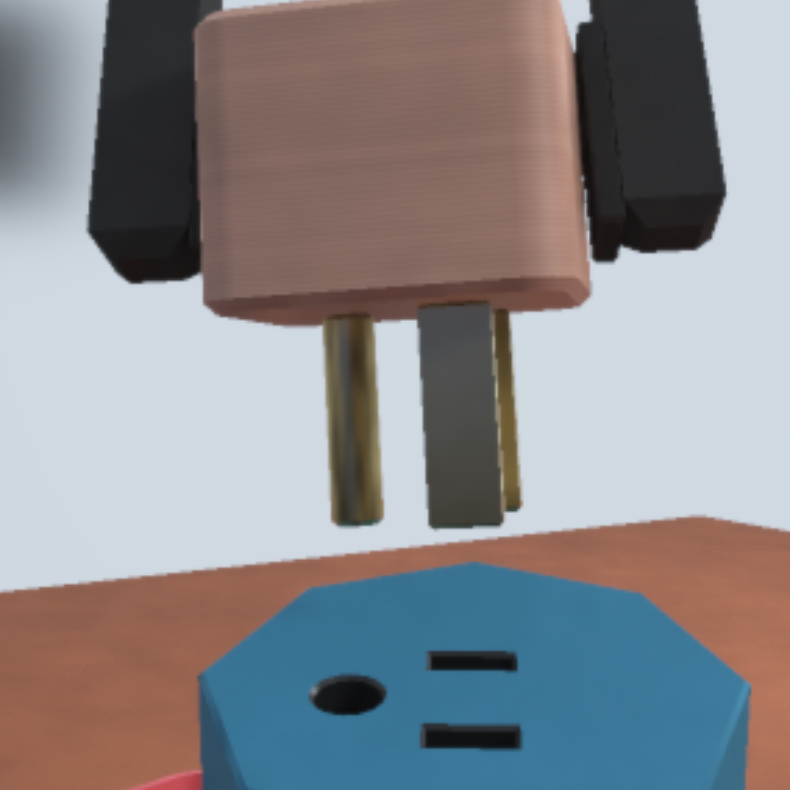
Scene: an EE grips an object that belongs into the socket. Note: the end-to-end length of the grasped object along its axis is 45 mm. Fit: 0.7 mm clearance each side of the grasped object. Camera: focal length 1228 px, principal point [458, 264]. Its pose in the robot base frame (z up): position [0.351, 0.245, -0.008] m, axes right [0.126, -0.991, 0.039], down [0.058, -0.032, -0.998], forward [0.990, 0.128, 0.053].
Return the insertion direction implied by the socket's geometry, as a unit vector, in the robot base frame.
[0.24, 0.00, -0.97]

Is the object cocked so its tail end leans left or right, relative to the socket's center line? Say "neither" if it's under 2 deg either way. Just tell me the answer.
left

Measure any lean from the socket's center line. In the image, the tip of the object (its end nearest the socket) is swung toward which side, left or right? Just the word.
right

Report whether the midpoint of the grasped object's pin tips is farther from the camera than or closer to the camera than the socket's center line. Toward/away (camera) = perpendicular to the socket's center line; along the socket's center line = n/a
farther

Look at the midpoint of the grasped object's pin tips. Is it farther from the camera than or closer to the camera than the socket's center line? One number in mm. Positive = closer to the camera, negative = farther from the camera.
-3.1

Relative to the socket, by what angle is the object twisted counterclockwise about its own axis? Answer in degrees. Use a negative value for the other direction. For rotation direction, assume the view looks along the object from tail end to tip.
-8

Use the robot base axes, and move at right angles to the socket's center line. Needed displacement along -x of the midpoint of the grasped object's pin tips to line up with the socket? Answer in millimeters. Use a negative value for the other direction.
3.1

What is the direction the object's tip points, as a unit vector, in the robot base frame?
[-0.04, -0.10, -0.99]

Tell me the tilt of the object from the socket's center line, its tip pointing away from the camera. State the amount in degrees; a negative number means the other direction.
-17

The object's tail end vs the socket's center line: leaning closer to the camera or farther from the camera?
farther

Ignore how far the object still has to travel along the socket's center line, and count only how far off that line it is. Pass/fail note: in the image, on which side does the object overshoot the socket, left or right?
Right

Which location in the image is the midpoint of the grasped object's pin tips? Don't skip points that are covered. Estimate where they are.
[421, 521]

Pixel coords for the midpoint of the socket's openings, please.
[413, 695]

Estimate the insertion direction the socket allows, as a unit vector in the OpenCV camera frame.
[-0.01, 0.98, 0.18]

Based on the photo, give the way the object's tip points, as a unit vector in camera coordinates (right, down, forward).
[0.06, 0.99, -0.11]

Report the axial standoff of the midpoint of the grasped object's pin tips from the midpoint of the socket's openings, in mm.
15.1

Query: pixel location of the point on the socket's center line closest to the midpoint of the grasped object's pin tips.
[414, 535]

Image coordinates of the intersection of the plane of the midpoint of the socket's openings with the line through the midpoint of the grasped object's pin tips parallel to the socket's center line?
[421, 677]

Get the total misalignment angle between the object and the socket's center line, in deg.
17
